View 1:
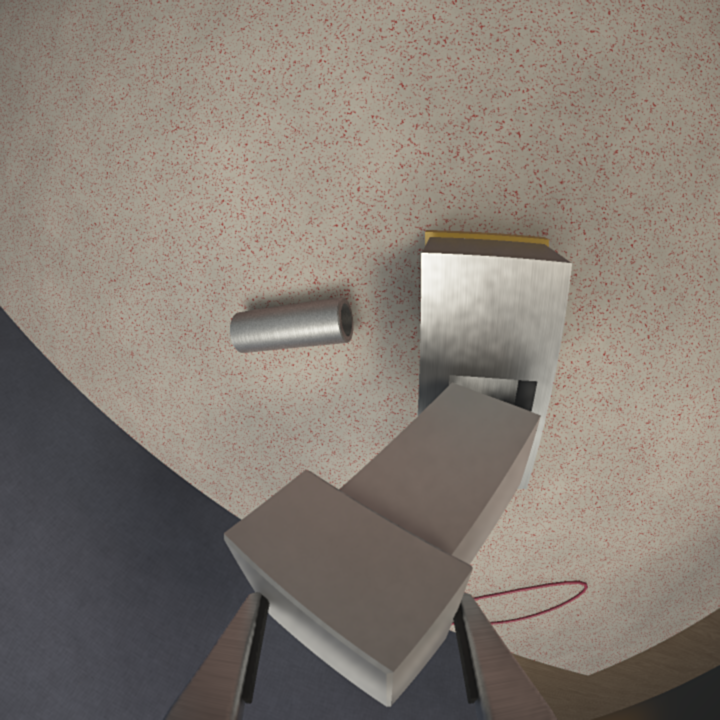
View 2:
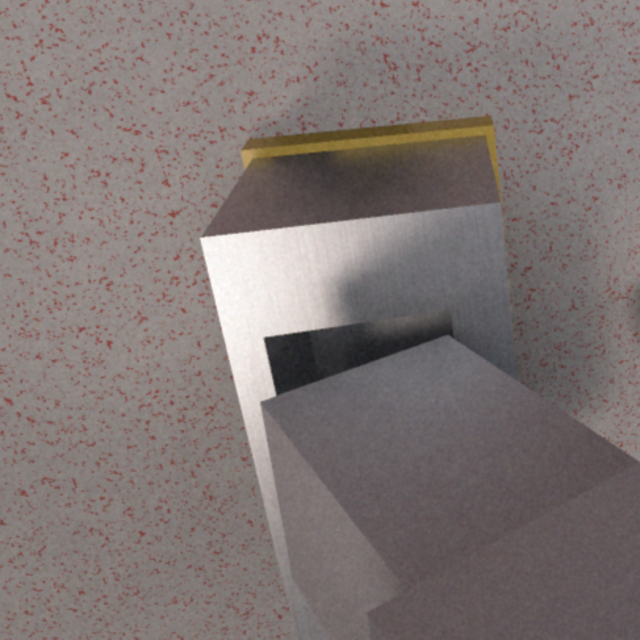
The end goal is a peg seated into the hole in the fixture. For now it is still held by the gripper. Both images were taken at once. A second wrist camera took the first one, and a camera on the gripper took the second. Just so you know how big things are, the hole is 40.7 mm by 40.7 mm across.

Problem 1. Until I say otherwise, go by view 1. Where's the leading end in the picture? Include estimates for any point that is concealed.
[489, 434]
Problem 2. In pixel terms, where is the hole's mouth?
[488, 416]
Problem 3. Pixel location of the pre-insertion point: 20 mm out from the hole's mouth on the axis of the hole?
[490, 441]
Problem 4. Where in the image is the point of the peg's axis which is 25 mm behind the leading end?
[462, 469]
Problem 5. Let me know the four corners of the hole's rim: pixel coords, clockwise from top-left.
[449, 375], [537, 381], [522, 452], [443, 447]
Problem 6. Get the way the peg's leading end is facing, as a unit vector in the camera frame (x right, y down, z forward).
[0.64, -0.43, 0.64]
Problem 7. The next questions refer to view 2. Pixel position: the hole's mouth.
[372, 398]
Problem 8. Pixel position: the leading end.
[371, 449]
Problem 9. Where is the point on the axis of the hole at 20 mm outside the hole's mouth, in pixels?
[365, 454]
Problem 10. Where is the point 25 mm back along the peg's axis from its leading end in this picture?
[423, 503]
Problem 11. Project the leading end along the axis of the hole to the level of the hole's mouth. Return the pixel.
[376, 403]
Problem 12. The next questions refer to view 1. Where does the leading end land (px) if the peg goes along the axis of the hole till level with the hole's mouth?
[487, 413]
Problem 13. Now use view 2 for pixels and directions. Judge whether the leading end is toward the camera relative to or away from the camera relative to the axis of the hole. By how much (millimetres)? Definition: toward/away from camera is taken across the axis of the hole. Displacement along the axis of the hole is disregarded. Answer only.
1 mm away
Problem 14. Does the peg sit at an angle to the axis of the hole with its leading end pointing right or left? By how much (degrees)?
24.7° left
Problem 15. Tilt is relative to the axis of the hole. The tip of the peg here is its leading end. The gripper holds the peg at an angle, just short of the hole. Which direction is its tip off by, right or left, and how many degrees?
Left, 24.7 degrees
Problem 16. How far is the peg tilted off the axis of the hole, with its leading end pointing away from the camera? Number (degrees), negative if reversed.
12.2
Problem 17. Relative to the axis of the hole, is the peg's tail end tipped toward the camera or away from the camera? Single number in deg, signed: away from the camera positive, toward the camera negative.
-12.2
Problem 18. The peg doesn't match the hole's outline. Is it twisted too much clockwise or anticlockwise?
clockwise
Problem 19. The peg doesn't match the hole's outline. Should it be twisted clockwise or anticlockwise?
anticlockwise
